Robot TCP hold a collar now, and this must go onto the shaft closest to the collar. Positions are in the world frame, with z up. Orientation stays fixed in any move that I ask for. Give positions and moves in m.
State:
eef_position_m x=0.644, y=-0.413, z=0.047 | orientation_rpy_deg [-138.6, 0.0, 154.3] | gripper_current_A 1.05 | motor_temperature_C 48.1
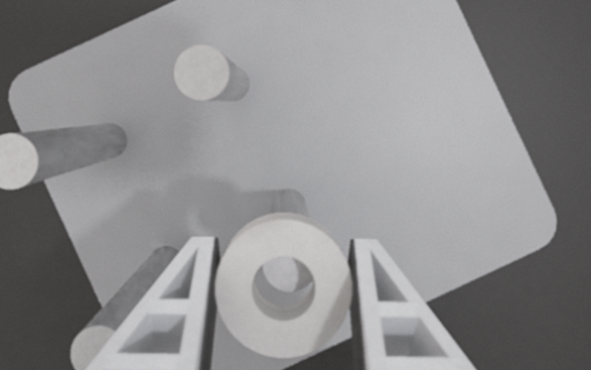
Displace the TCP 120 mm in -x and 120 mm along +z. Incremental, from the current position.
x=-0.120, y=0.000, z=0.120
